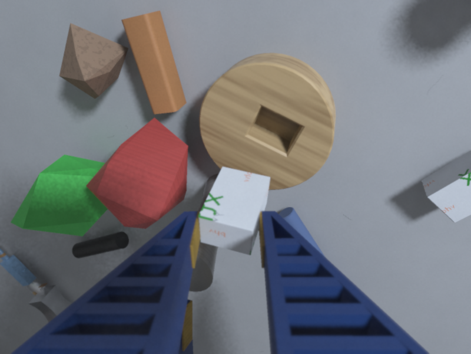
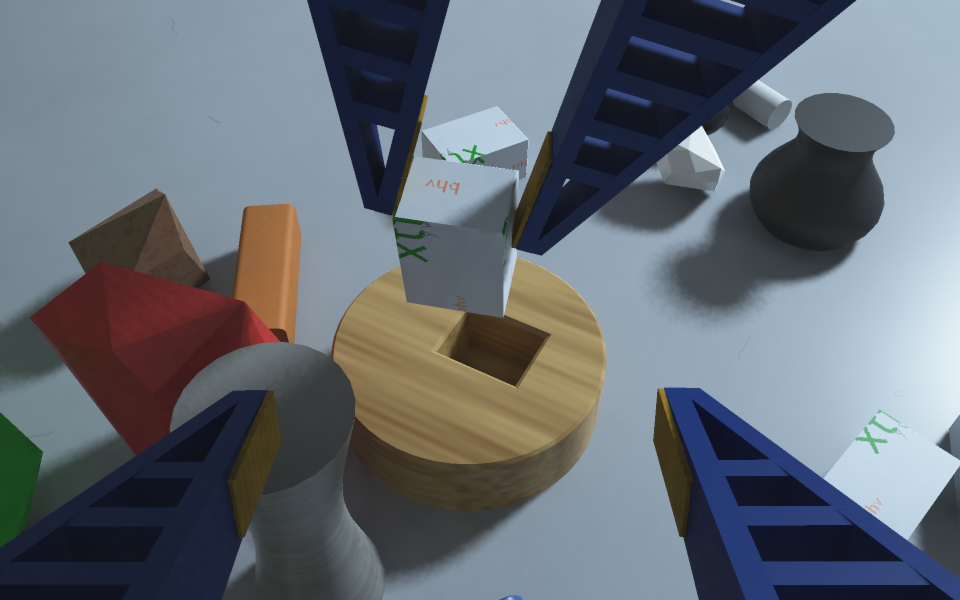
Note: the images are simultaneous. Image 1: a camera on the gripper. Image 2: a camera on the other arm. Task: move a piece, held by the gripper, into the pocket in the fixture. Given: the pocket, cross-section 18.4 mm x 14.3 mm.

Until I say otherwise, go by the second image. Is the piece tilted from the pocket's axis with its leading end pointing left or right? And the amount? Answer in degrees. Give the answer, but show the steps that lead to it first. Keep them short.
Leading end at [462, 280]
20 mm back along its center line: [457, 210]
If it were straight, that would be at [461, 195]
The difference has a component of 3.1 px left
At about 6.28 px/mm, that's 3.1 / 6.28 = 0.5 mm
Its tail end leans asin(0.5 / 20) = 1° that way, so its leading end points right
Answer: Right, 1 deg
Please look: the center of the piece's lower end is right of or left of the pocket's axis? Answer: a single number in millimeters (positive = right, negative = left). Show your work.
Leading end at [462, 280], pocket at [491, 342]
Gap along the axis ≈ 28.0 mm
Pushed straight in, it lands at [464, 374]
Its miss has a component of 27.0 px left
Scale that way ≈ 4.86 px/mm
Offset = 27.0 / 4.86 = 5.6 mm
Answer: -5.6
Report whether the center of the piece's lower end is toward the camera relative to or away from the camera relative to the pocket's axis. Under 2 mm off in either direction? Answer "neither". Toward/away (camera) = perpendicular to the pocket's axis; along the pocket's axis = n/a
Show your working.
The second image: leading end at [462, 280], pocket at [491, 342]
The first image: leading end at [245, 184], pocket at [273, 131]
Let g be the gap along the axis, d the offset away from the second image's camera, and s the offset to the right in the second image
s ≈ -5.6 mm
In the second image it looks 10.9 mm out along the axis: 0.62 g + 0.78 d + 0.02 s = 10.9
In the first image it looks 21.3 mm out along the axis: 0.45 g - 0.81 d - 0.38 s = 21.3
Solving: g = 28.0 mm, d = -8.1 mm
Answer: Toward
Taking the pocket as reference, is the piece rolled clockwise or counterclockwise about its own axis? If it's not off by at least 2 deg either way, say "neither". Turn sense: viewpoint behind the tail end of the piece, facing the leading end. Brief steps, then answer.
Across its leading end, its midline runs from [415, 273] to [510, 287]
Matched to the pocket, that would run from [421, 262] to [505, 299]
So it's rolled about 17° counterclockwise
Answer: Counterclockwise
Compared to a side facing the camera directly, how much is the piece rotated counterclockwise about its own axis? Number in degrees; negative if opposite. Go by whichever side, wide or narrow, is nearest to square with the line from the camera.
-15
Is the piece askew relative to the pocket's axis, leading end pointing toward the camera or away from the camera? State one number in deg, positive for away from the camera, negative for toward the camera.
9
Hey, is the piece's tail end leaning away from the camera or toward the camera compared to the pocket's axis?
Toward
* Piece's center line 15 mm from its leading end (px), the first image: [233, 215]
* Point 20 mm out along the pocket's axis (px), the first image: [263, 154]
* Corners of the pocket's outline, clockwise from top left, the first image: [260, 106], [302, 127], [286, 154], [247, 135]
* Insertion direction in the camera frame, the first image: [0.28, -0.53, 0.80]
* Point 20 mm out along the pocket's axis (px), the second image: [492, 277]
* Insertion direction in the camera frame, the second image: [0.00, 0.66, 0.75]
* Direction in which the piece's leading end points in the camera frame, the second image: [0.02, 0.54, 0.84]
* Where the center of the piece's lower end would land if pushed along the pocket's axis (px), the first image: [262, 149]
